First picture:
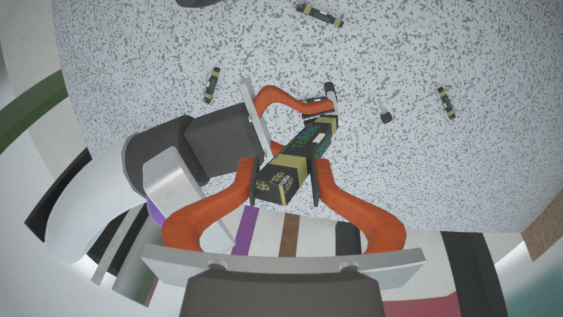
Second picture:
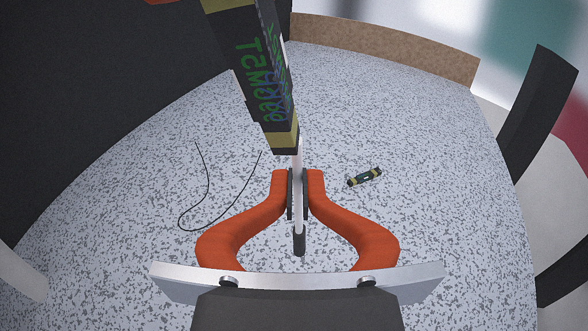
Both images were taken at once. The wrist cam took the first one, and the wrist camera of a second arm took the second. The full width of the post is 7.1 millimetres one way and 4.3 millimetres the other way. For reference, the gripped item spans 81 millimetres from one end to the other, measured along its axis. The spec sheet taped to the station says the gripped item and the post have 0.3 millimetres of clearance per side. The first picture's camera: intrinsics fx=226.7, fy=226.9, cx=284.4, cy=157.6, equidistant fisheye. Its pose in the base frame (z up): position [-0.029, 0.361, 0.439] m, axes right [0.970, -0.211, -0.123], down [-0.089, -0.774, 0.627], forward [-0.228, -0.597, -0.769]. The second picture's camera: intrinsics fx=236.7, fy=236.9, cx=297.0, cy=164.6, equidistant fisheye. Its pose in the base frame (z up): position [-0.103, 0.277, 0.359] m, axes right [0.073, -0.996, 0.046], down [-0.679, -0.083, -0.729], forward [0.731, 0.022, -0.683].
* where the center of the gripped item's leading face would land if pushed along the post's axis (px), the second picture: (287, 147)
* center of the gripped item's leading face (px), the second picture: (286, 142)
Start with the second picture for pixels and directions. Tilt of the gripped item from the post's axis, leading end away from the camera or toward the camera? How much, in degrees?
away, 20 degrees
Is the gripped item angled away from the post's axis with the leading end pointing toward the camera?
no
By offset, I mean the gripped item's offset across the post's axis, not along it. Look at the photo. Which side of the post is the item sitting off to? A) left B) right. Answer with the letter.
A
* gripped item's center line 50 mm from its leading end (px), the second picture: (249, 25)
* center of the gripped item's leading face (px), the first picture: (329, 121)
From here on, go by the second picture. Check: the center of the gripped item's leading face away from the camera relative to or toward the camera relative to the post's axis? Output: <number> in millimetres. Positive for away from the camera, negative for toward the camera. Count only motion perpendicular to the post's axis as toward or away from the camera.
-4.2
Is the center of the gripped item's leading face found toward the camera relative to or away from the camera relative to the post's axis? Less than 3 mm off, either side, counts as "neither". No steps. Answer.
toward
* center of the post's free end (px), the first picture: (336, 123)
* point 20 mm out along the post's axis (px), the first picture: (339, 137)
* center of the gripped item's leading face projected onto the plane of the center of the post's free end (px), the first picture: (329, 119)
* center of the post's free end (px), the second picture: (296, 140)
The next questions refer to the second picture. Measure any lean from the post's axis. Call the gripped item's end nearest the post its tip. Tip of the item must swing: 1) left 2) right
1
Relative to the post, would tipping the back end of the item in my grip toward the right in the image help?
Yes
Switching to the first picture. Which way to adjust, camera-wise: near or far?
Far.
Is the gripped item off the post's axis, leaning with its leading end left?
no
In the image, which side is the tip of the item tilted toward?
Right
